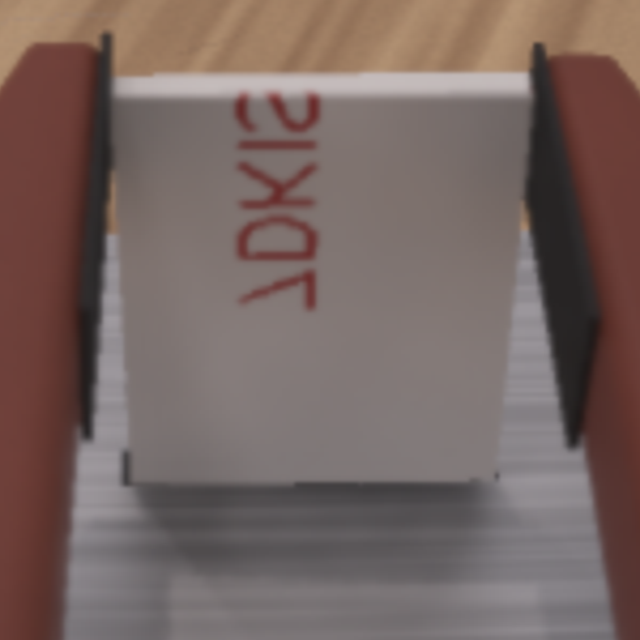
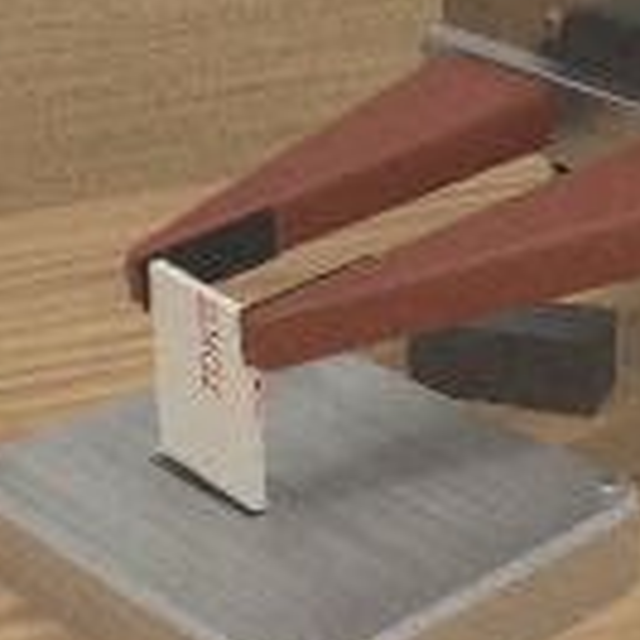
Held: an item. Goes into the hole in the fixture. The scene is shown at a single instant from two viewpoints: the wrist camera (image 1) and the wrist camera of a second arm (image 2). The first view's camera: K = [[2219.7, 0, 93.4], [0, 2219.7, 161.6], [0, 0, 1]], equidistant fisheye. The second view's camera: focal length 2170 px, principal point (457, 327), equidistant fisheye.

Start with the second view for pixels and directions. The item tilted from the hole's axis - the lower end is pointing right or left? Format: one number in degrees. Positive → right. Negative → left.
-1
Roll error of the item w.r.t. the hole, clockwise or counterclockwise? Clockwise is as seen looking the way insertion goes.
Clockwise
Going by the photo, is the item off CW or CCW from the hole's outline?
It's off 3° CW.
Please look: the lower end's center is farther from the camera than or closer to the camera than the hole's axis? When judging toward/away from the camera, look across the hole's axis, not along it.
Farther
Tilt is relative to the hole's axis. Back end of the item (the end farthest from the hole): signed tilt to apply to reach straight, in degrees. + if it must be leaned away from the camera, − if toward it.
2°
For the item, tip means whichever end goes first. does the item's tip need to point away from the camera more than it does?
no
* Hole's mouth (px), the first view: (310, 465)
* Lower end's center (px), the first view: (313, 473)
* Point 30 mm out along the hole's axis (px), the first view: (338, 105)
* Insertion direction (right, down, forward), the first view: [0.01, 0.78, 0.62]
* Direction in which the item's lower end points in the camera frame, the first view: [0.05, 0.78, 0.62]
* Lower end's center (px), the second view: (212, 478)
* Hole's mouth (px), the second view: (206, 485)
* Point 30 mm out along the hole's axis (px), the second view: (190, 305)
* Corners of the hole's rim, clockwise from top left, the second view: (147, 460), (164, 452), (268, 510), (250, 519)
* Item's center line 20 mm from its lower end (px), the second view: (206, 361)
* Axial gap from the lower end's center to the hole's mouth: 1 mm
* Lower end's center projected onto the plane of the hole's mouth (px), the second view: (212, 481)
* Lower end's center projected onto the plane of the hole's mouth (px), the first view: (312, 480)
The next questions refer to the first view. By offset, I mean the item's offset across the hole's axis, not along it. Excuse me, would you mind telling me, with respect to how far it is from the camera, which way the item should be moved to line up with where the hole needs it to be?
Farther from the camera
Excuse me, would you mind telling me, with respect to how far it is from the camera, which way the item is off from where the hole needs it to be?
Too near the camera
